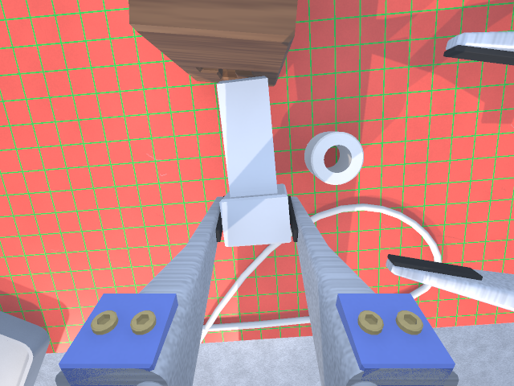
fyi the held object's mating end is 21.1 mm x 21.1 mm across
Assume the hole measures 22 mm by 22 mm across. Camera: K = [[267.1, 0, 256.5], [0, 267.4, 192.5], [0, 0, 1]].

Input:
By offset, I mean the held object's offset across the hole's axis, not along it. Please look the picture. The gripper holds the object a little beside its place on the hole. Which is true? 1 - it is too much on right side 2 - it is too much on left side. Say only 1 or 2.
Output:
1
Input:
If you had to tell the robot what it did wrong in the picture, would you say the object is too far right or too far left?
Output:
I'd say it's too far right.
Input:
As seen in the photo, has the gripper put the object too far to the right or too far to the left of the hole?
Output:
It has put it too far to the right.
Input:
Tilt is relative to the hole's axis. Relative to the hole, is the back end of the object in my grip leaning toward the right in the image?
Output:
Yes
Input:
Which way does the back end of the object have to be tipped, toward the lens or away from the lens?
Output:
Away from the lens
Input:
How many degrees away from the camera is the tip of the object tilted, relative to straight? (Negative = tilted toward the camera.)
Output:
3°
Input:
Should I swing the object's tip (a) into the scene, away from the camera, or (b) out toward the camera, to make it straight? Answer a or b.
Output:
b
